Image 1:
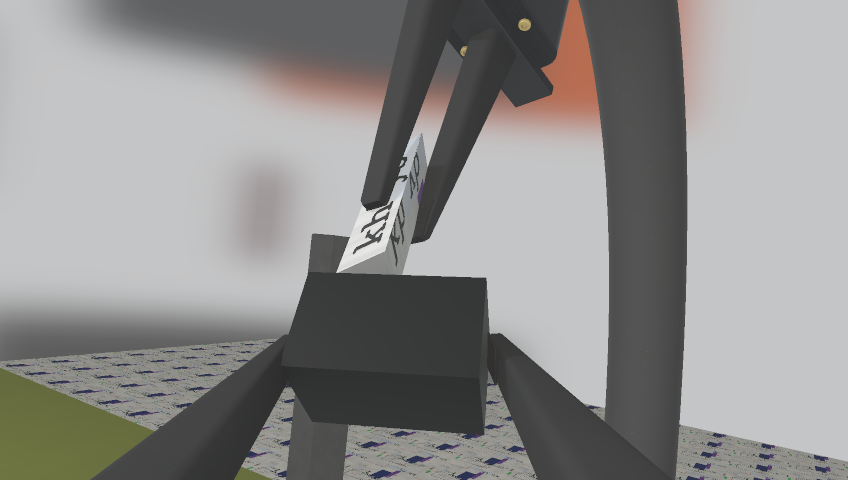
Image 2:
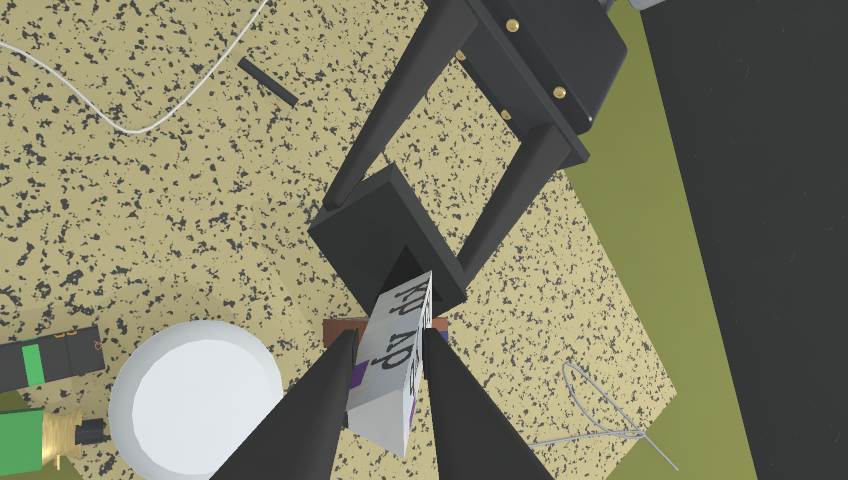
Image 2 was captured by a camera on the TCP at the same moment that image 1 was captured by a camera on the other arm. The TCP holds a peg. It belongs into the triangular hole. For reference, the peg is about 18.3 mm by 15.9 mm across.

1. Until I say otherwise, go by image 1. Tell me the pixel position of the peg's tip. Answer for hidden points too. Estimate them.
(372, 274)
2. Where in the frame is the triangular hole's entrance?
(373, 303)
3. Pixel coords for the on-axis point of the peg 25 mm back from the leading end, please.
(391, 216)
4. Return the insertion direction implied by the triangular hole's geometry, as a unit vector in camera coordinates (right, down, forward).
[-0.13, 0.76, -0.64]
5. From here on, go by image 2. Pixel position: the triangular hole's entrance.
(407, 283)
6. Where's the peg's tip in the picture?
(414, 297)
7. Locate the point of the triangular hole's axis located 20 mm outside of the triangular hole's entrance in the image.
(405, 312)
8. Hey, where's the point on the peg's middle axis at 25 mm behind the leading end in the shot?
(401, 340)
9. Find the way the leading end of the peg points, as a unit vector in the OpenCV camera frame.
[0.11, -0.37, 0.92]
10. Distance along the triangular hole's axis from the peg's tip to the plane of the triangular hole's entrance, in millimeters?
9 mm
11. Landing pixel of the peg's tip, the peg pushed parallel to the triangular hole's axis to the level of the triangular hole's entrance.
(414, 285)
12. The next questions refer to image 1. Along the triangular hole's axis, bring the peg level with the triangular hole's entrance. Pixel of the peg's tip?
(366, 300)
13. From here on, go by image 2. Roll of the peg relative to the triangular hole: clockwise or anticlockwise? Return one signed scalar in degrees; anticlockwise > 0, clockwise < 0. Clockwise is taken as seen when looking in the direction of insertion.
-32
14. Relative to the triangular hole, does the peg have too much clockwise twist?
Yes.
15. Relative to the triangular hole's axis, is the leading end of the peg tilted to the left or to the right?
right
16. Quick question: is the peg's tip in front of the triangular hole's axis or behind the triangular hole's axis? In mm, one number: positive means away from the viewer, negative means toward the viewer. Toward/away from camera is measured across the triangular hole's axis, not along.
1
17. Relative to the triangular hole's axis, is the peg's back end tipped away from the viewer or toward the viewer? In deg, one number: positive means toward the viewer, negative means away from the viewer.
-2
